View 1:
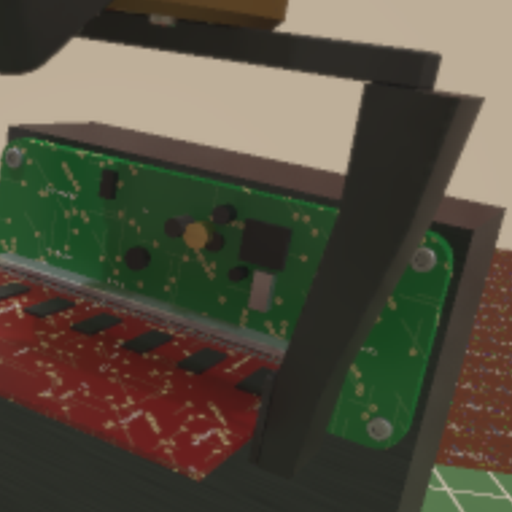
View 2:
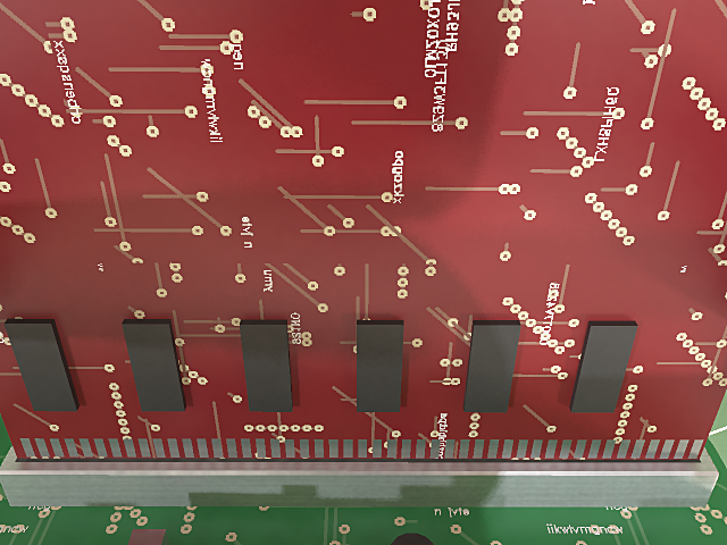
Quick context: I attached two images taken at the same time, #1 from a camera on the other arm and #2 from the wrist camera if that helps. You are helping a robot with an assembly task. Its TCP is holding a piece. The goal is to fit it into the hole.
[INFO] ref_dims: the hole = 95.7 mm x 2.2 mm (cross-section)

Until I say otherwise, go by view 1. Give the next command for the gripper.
It's lined up and straight, so push it straight in.
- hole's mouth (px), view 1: (142, 316)
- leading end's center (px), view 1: (142, 316)
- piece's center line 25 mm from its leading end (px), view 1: (86, 340)
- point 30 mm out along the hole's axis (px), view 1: (74, 344)
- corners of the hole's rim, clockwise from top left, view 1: (2, 265), (317, 369), (315, 378), (1, 273)
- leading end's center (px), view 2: (359, 455)
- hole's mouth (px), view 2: (358, 456)
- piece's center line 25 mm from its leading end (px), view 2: (359, 310)
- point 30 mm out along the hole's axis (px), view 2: (359, 277)
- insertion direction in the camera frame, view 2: [0.00, 0.84, 0.54]
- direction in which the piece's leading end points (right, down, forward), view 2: [-0.01, 0.84, 0.54]
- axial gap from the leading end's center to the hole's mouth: 0 mm
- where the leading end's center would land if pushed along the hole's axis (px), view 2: (359, 456)
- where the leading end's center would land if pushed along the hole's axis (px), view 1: (142, 316)
